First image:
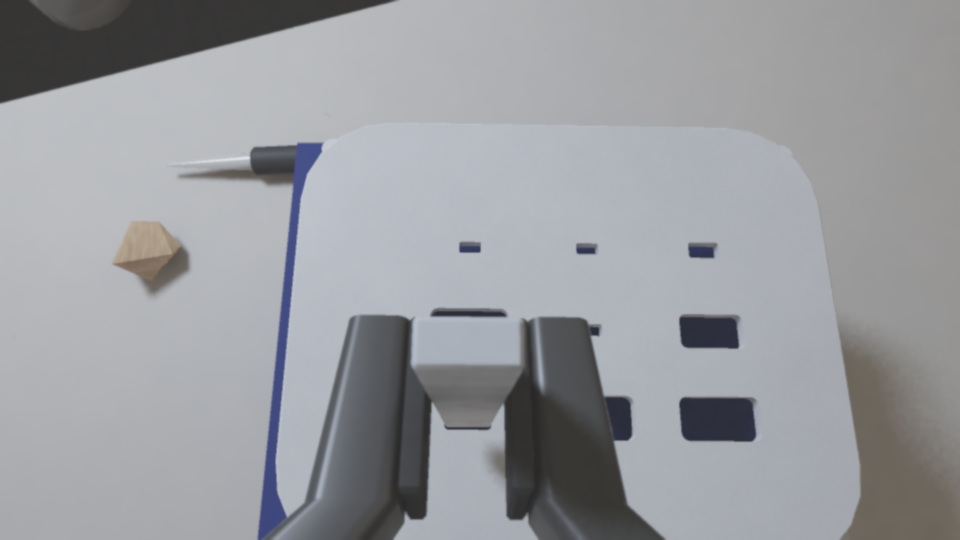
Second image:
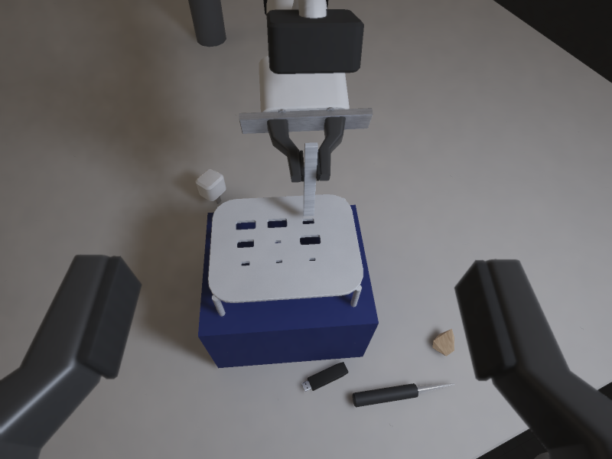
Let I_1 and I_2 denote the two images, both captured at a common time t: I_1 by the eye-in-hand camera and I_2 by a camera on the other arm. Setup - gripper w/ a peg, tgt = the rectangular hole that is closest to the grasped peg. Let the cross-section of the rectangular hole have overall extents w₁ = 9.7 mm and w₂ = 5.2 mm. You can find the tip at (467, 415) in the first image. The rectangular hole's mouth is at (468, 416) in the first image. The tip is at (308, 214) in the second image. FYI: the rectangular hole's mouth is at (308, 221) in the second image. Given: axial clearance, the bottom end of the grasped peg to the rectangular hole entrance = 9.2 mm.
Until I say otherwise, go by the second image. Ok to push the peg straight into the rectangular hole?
Yes. It's lined up and straight, so push it straight in.
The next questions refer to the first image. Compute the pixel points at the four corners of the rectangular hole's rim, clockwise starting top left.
(444, 403), (492, 403), (492, 430), (443, 429)
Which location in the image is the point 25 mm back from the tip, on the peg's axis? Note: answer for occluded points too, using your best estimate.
(468, 403)
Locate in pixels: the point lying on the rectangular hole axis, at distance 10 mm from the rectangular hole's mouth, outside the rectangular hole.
(468, 412)
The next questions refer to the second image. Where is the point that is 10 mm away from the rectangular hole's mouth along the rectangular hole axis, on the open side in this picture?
(308, 214)
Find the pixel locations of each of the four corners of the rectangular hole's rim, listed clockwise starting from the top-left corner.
(302, 219), (313, 218), (314, 223), (302, 224)
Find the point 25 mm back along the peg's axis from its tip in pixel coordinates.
(309, 194)
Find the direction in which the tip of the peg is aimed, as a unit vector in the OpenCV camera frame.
[-0.02, 0.56, 0.83]
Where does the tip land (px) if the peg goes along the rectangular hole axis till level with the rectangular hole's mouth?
(308, 220)
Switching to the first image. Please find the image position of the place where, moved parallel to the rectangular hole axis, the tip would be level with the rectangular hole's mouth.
(467, 419)
